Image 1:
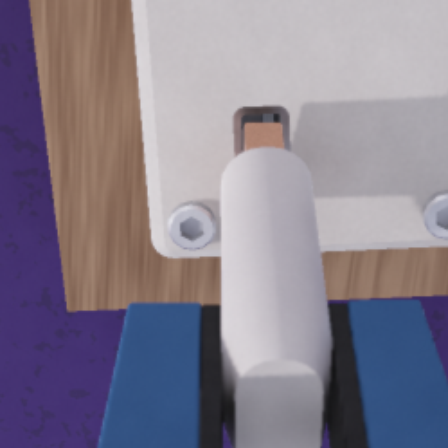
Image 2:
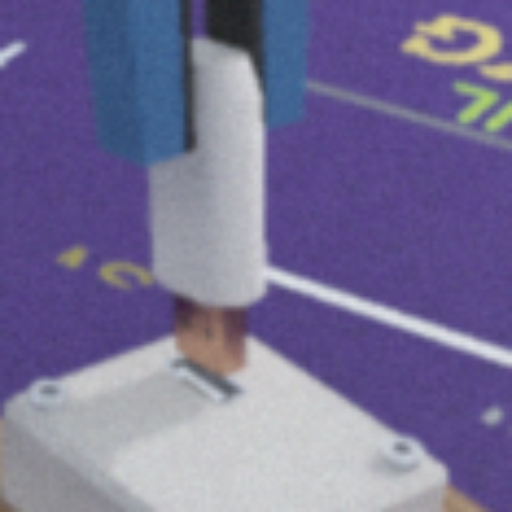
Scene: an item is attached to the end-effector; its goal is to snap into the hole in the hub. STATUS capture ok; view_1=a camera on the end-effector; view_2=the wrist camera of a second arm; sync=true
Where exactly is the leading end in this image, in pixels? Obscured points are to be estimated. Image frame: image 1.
(262,166)
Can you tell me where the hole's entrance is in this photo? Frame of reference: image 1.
(262,162)
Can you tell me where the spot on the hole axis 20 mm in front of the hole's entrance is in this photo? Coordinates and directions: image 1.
(267,225)
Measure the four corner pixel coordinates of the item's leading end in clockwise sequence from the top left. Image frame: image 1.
(244,122), (282,121), (280,208), (244,209)
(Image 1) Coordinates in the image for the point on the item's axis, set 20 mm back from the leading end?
(268,258)
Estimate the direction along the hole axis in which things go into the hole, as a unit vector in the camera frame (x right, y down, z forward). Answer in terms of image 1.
[-0.01, -0.47, 0.88]
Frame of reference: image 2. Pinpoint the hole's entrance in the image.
(205,377)
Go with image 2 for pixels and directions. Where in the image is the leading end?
(210,360)
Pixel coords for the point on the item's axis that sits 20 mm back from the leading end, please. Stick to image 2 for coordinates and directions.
(207,233)
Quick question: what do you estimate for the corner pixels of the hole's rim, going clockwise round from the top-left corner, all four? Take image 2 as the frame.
(166,363), (191,353), (245,392), (220,402)
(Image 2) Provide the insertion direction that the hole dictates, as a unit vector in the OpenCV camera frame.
[-0.01, 0.83, 0.55]
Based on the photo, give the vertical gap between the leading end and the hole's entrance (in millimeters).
3.4 mm
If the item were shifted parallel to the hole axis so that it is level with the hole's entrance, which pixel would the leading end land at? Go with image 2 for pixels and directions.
(209,379)
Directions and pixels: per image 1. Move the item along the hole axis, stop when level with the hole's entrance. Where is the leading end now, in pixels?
(261,157)
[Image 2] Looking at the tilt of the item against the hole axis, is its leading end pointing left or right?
right
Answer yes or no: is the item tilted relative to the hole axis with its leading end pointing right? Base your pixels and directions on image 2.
yes
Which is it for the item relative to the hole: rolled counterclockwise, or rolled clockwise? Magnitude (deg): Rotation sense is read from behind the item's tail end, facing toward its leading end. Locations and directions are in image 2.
clockwise, 2°
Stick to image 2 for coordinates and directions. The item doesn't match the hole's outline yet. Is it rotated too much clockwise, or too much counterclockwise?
It's rotated too much clockwise.
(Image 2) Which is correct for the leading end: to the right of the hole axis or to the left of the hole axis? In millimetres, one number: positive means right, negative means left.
0.5
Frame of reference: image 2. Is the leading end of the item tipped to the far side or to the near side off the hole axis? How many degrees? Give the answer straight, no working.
near side, 7°
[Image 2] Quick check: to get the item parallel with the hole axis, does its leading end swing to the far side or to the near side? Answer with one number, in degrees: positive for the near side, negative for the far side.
-7
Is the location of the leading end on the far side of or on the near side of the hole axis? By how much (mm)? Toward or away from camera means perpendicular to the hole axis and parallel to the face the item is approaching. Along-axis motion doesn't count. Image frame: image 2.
near side, 0.5 mm
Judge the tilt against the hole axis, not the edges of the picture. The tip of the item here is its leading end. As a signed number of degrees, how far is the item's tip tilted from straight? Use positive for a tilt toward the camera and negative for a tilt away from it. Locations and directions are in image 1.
+9°
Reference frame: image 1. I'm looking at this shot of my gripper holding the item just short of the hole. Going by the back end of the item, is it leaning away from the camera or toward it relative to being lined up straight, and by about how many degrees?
Away from the camera, 9°
